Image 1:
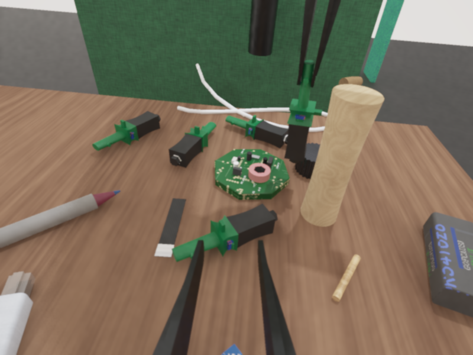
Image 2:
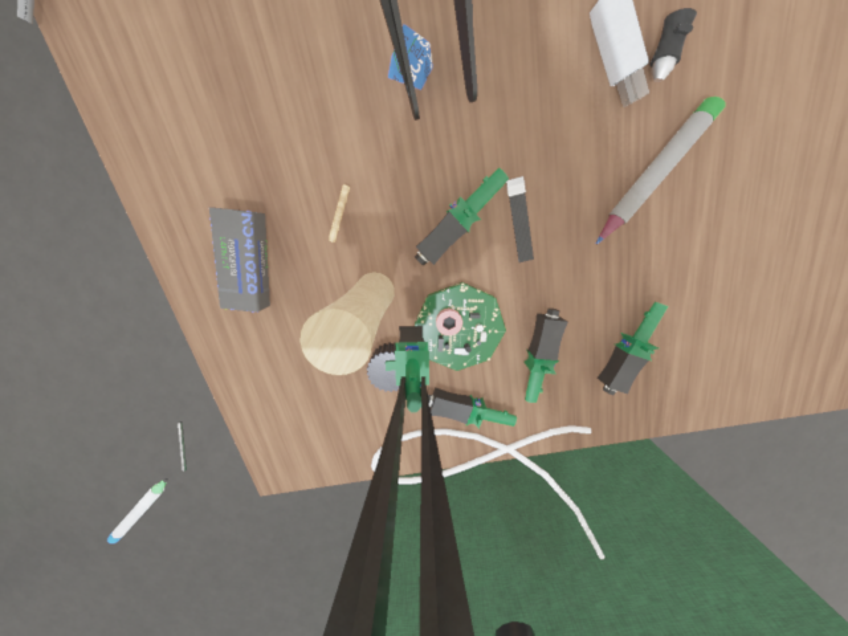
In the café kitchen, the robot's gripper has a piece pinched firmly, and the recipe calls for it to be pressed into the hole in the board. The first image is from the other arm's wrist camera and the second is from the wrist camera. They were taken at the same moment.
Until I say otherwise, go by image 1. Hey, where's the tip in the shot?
[294, 160]

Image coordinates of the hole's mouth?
[259, 169]

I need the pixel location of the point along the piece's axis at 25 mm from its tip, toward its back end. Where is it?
[298, 134]

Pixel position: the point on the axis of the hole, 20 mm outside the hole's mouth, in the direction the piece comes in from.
[262, 150]

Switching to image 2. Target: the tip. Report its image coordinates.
[411, 334]

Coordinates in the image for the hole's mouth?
[449, 323]

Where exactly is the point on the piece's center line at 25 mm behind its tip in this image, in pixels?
[411, 349]

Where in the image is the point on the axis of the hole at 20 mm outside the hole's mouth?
[452, 332]

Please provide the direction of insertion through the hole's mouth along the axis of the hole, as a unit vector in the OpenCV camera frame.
[0.00, -0.30, 0.95]

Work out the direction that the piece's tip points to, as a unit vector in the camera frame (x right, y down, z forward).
[-0.05, -0.30, 0.95]

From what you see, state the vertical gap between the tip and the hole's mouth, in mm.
14.9

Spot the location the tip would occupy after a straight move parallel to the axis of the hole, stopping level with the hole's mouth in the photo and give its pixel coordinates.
[411, 327]

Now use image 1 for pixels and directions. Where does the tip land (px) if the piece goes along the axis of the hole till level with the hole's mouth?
[291, 174]

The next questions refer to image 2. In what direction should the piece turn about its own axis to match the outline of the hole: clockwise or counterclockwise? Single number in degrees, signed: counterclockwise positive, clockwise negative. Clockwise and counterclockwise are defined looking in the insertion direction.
-1

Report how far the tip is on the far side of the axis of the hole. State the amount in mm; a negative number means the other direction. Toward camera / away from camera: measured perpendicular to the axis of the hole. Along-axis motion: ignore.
0.9

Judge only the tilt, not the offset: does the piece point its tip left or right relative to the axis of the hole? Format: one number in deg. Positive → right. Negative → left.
-3

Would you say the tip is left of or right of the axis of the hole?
left

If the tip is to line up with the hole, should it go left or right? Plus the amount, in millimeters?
28.1 mm right

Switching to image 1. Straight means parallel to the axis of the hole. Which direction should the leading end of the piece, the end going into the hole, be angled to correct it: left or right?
left

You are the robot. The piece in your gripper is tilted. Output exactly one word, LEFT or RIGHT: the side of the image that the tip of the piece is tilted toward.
RIGHT
